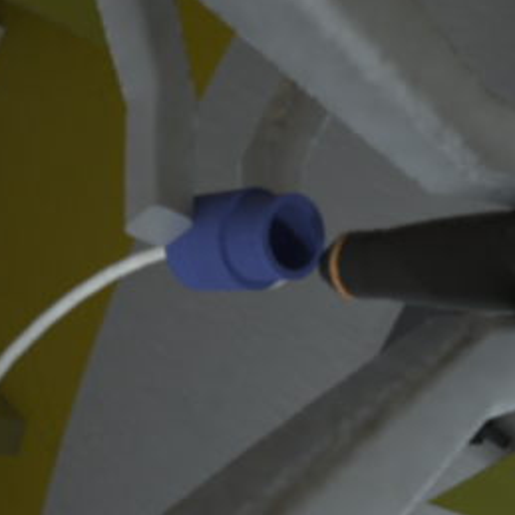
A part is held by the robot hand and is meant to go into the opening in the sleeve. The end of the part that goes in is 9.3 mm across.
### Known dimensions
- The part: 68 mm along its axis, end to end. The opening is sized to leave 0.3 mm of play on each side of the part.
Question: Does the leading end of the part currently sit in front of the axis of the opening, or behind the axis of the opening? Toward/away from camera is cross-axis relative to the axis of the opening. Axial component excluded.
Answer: behind

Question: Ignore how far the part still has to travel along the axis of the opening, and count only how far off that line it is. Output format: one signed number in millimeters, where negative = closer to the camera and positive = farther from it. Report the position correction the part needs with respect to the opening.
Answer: -2

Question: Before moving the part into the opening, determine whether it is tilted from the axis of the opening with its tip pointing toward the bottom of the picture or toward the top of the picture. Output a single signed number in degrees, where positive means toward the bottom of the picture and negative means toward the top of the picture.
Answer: 0

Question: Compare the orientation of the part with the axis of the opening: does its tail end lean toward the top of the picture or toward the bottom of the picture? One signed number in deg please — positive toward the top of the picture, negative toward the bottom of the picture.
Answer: 0

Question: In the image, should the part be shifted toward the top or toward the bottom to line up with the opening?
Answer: Toward the top
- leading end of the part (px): (329, 265)
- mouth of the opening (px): (294, 236)
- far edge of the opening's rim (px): (319, 235)
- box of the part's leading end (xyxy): [317, 248, 341, 282]
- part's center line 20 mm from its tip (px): (437, 262)
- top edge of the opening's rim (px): (293, 201)
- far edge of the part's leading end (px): (341, 264)
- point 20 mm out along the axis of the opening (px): (394, 230)
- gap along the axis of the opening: 6 mm
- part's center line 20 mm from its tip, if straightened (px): (437, 262)
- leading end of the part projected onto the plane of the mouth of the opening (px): (303, 266)
